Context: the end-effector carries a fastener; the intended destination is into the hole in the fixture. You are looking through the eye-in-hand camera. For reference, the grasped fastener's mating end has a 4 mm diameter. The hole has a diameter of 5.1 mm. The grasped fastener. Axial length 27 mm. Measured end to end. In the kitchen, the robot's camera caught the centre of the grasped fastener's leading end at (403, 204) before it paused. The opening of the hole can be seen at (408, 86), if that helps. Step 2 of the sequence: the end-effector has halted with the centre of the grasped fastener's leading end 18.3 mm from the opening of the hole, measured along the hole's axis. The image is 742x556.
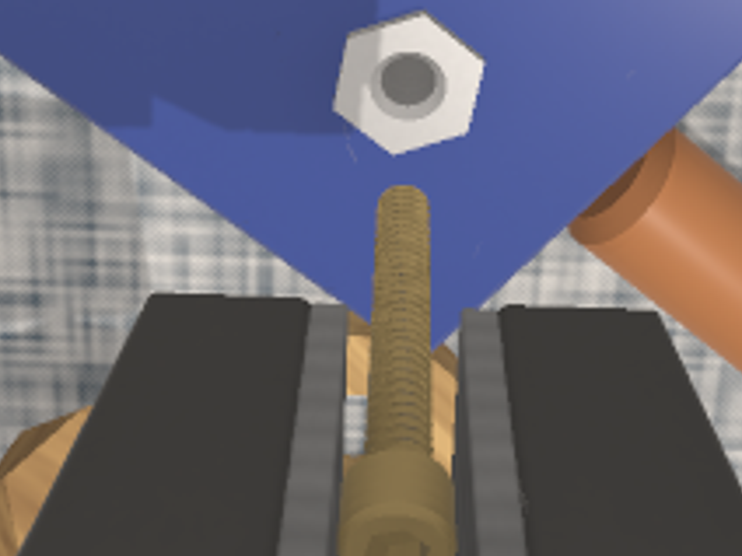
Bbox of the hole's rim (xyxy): [380, 61, 436, 111]
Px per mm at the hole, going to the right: 11.0
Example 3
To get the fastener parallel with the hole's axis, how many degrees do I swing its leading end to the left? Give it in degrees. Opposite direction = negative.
1
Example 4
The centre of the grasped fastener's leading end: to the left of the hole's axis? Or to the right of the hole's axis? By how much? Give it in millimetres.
0.4 mm left
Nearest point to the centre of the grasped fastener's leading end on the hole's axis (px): (408, 210)
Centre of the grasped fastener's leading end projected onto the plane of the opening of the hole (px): (403, 81)
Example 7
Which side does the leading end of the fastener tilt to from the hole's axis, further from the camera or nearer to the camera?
Nearer
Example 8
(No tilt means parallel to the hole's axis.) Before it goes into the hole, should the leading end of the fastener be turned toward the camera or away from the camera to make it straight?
away
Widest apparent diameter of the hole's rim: 56 px
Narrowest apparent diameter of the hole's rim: 50 px
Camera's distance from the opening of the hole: 10.2 cm
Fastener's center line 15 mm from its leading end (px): (400, 364)
